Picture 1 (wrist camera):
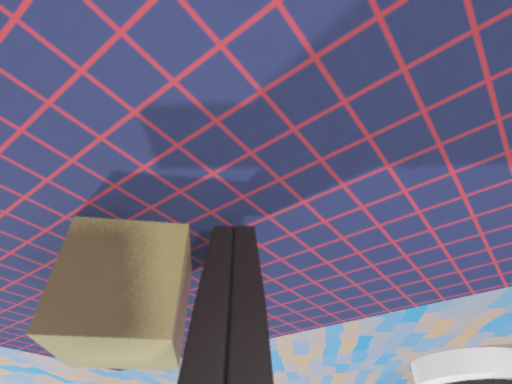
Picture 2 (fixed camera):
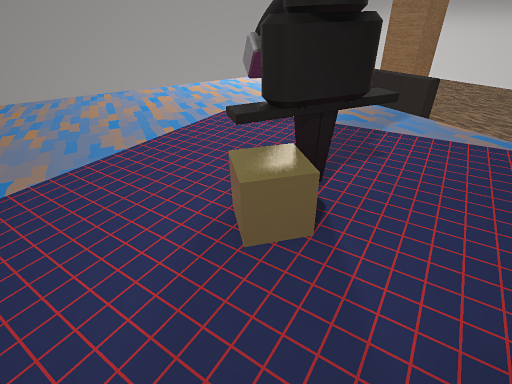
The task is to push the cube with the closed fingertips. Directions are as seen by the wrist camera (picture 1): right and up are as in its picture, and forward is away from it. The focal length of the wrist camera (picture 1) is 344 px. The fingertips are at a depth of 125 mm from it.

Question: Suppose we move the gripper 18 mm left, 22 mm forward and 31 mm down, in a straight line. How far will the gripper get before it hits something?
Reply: About 20 mm

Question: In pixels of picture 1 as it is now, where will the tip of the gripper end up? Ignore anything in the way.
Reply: (196, 299)

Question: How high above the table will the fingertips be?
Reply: 18 mm
